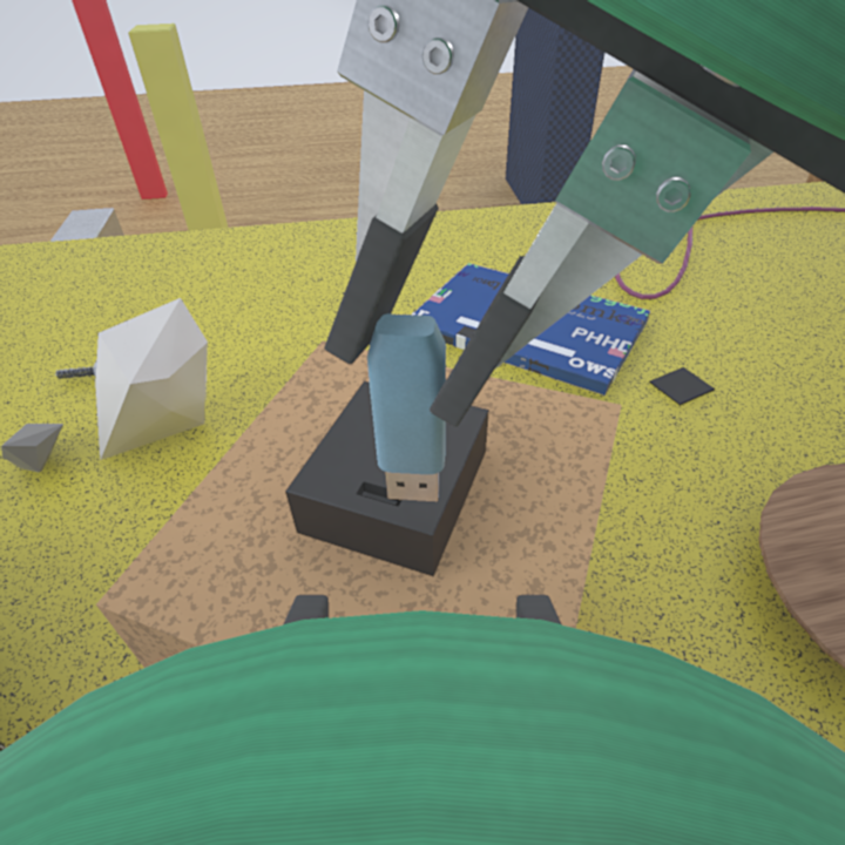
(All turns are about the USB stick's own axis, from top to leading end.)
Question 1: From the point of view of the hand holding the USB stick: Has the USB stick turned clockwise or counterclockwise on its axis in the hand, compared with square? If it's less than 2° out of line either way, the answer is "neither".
counterclockwise
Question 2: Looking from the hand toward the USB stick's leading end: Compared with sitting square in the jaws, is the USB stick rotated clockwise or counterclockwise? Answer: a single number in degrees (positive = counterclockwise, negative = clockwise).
16.6
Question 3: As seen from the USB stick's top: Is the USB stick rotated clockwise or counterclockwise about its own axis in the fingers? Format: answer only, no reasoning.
counterclockwise
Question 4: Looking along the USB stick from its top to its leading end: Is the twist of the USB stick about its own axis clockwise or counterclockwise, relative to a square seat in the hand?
counterclockwise
